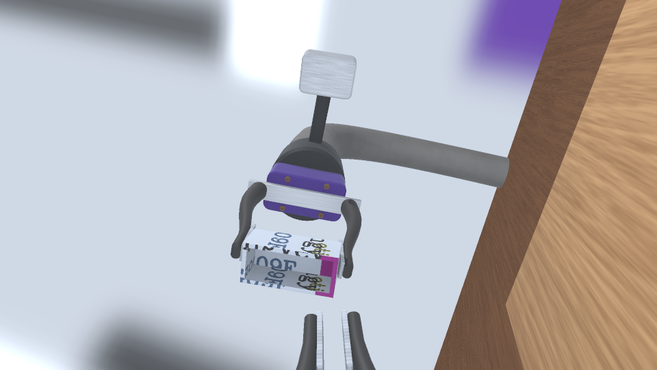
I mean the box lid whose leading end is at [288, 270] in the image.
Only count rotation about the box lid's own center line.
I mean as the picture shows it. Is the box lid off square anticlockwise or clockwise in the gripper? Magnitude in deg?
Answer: 4° anticlockwise
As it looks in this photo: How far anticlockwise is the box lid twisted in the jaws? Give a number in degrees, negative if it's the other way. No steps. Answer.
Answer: 4
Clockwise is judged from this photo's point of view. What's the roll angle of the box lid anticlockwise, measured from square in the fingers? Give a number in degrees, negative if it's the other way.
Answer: 4
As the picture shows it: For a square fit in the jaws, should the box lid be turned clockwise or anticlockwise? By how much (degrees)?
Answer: 4° clockwise
